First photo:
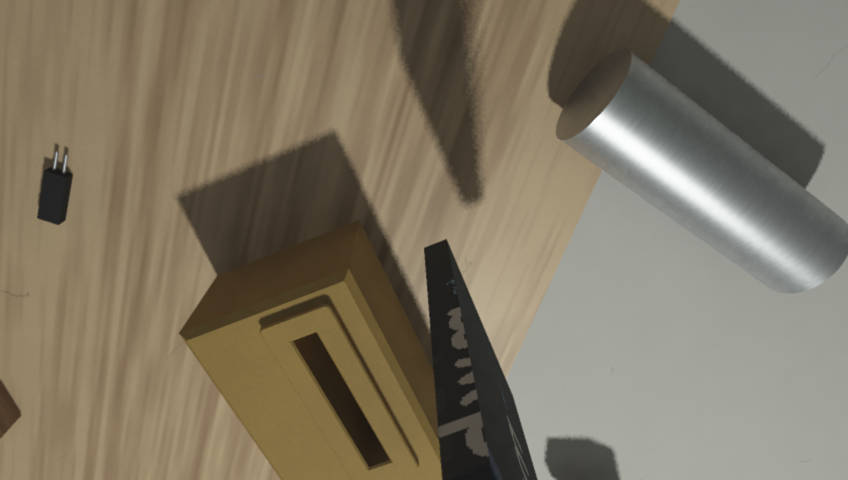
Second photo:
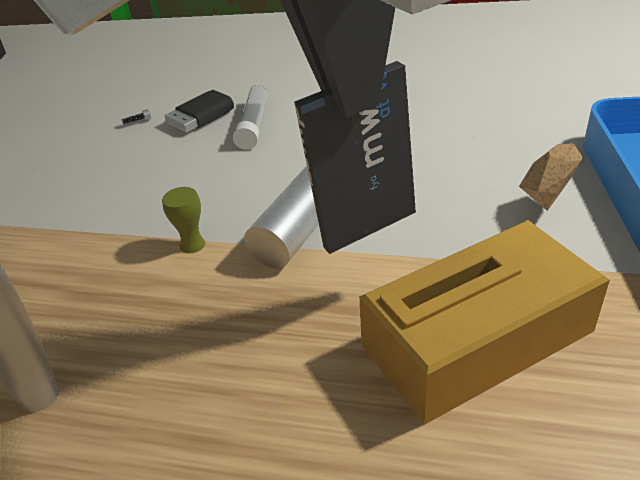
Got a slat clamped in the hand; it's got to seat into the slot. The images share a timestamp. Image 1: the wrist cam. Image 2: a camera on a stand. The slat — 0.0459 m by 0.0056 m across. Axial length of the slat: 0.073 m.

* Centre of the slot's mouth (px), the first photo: (344, 405)
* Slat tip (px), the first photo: (470, 325)
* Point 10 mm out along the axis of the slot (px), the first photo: (339, 431)
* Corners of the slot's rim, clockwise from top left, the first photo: (292, 341), (316, 333), (390, 461), (368, 468)
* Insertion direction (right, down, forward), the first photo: [-0.03, -0.40, 0.91]
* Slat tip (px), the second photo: (370, 230)
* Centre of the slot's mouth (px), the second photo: (451, 281)
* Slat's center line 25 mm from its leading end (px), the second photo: (364, 185)
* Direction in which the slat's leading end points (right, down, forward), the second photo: [0.15, 0.75, 0.64]
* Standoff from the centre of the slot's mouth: 0.0063 m
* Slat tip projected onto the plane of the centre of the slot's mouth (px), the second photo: (370, 240)
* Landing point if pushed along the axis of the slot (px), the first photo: (468, 311)

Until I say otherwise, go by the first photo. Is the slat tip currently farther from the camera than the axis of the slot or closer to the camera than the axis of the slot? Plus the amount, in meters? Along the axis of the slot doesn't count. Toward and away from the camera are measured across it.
0.0298 m closer

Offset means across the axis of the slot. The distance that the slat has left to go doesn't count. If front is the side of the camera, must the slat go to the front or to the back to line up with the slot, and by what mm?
To the back, 29.8 mm.

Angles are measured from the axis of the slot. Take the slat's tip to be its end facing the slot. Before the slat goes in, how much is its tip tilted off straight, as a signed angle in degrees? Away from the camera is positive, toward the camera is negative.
+4°

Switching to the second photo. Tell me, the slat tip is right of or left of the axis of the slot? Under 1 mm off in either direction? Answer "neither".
Left

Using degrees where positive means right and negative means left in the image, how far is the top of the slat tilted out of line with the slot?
-4°

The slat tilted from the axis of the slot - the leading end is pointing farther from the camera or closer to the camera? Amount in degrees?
1 degree farther
